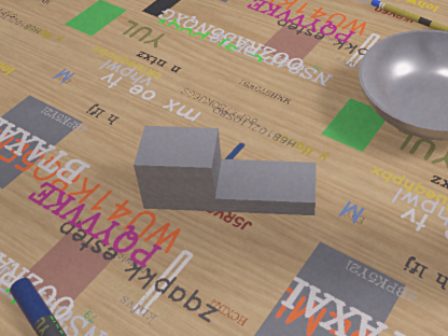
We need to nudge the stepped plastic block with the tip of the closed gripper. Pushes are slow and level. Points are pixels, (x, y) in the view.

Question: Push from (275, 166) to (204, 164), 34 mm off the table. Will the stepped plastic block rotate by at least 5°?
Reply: No

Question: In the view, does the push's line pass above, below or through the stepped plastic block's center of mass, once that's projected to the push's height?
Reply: Through it

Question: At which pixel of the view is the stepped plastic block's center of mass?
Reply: (206, 174)
